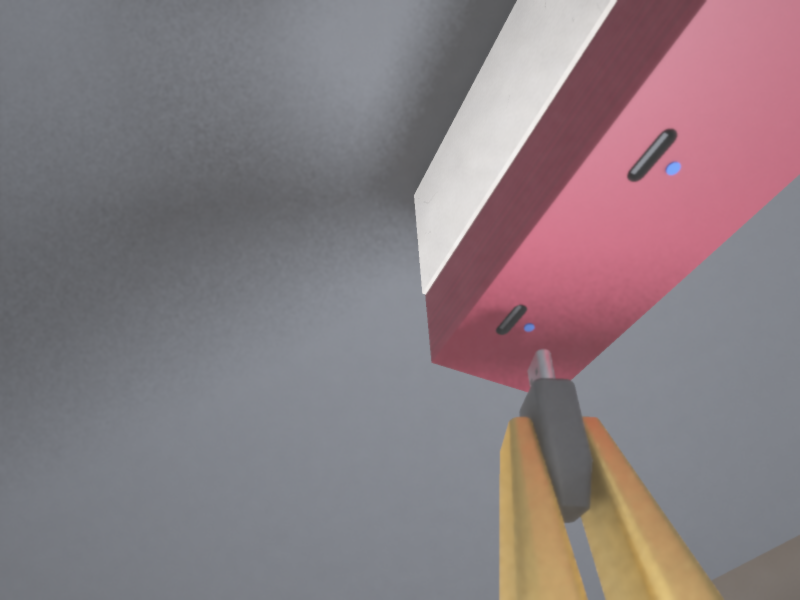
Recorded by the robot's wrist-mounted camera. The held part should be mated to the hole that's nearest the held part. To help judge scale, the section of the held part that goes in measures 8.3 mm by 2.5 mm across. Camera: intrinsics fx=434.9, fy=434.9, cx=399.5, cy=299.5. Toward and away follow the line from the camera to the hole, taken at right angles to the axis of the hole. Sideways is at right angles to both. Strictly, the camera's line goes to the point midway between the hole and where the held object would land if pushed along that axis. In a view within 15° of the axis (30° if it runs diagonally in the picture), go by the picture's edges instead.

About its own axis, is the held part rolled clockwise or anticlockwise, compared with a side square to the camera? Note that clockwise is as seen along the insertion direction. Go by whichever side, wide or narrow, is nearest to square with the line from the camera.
Clockwise
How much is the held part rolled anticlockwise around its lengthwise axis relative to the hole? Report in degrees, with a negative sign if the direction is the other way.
25
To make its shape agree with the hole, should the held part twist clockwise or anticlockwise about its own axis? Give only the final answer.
Clockwise
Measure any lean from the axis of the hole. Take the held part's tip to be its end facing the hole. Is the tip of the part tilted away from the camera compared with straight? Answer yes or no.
no
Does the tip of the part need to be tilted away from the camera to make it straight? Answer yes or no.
yes
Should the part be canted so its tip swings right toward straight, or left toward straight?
Left
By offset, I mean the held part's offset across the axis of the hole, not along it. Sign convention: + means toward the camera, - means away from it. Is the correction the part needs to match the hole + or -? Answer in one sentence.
The correction is +.
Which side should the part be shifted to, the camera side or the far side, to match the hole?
The camera side, 1.5 mm.
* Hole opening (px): (511, 320)
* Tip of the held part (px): (538, 361)
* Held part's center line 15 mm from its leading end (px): (553, 442)
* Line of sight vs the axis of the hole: 45 degrees
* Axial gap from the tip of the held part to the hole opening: 10.3 mm
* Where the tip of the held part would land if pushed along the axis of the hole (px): (524, 321)
